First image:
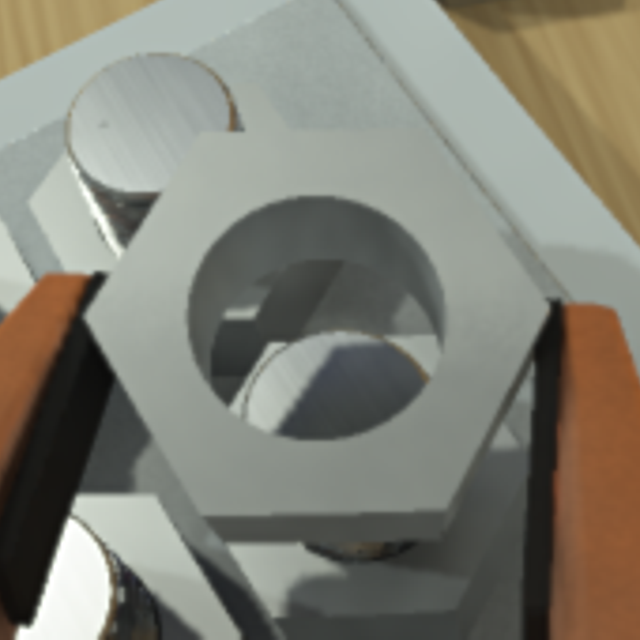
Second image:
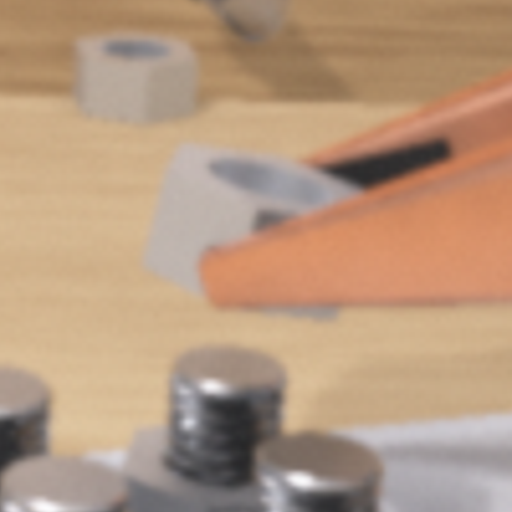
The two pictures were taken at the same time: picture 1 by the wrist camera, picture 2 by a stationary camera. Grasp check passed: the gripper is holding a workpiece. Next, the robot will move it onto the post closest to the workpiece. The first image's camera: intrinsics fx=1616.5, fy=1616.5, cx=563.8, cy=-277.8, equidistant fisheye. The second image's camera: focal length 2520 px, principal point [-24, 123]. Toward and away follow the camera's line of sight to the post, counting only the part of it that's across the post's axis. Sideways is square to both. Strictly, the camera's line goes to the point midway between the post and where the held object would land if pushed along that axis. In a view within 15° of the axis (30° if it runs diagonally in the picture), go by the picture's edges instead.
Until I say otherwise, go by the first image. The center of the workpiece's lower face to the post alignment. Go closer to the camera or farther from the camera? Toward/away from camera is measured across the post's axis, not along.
Farther
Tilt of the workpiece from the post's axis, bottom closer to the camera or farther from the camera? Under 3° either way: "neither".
Farther
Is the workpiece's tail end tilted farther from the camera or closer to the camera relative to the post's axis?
Closer
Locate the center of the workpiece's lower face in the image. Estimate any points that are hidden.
[325, 367]
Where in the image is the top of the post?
[338, 414]
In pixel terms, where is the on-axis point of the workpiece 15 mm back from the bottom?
[317, 322]
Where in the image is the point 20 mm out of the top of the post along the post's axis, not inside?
[311, 330]
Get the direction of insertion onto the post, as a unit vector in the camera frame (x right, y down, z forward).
[0.00, 0.72, 0.69]
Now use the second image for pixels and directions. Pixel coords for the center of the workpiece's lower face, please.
[244, 279]
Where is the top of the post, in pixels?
[229, 366]
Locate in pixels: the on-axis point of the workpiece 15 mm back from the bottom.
[267, 192]
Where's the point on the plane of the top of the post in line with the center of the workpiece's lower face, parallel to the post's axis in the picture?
[238, 365]
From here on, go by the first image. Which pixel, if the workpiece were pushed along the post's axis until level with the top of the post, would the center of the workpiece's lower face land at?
[345, 428]
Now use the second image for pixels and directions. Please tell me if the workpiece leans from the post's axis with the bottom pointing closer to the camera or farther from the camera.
Closer
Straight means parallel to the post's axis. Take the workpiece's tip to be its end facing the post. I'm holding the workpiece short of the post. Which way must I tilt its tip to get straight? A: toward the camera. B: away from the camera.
B
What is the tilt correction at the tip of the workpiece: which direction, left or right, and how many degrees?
Right, 10°
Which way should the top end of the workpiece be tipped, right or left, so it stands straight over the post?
It should be tipped left.
